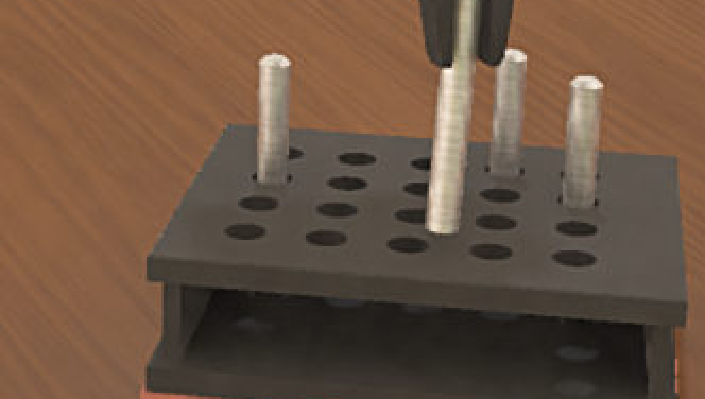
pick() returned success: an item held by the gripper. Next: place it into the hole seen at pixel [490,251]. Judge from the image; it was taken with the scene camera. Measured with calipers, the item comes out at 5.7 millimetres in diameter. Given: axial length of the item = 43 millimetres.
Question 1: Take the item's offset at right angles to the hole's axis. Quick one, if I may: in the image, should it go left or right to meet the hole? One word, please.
right
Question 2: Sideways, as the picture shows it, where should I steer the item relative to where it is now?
Further right
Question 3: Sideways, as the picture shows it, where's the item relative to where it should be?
Too far left
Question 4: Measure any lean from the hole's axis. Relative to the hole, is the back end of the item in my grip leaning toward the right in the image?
Yes
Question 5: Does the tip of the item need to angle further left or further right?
Further right
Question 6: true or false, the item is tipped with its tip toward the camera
true
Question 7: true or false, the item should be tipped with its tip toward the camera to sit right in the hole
false
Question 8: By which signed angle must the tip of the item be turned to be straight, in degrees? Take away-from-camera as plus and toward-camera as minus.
+6°
